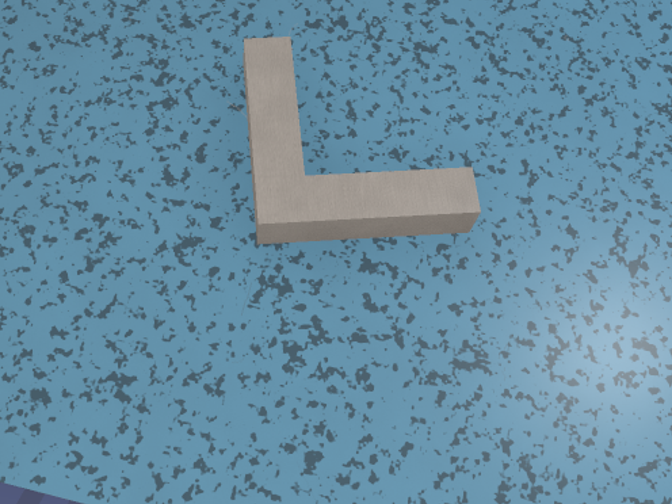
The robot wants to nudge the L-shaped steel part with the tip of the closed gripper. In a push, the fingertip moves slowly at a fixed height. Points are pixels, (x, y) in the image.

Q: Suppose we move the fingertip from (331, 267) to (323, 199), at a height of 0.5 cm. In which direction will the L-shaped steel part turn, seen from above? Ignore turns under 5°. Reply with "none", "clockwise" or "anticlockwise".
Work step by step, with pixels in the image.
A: In the image, it goes mostly up.
The center of mass is at (323, 166). Projected to the push's height, it's at (321, 173).
The push's line passes through the center of mass.
Pushing up, through the center of mass, slides it with almost no turn.
Answer: none
